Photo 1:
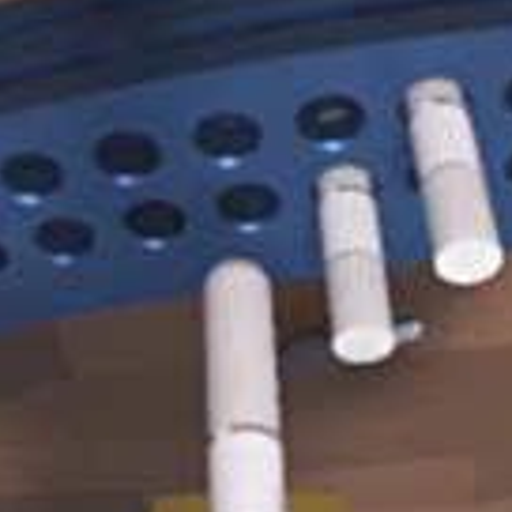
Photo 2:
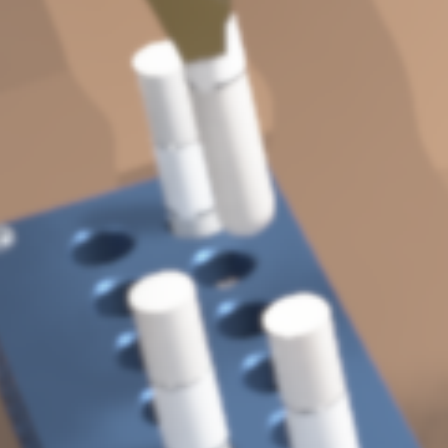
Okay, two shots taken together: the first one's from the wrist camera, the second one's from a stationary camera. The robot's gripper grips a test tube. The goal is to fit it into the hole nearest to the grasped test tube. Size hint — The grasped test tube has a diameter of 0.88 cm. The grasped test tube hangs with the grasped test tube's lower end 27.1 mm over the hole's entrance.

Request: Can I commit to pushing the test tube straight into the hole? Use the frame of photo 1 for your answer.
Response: Yes. It's lined up and straight, so guide it straight in.
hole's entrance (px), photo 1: (227, 138)
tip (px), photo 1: (235, 267)
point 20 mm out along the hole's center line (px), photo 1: (231, 232)
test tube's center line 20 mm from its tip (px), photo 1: (241, 386)
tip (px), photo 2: (248, 229)
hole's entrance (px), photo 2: (275, 370)
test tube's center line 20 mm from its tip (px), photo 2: (224, 121)
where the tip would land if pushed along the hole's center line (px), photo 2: (279, 371)
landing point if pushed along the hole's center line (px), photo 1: (230, 136)
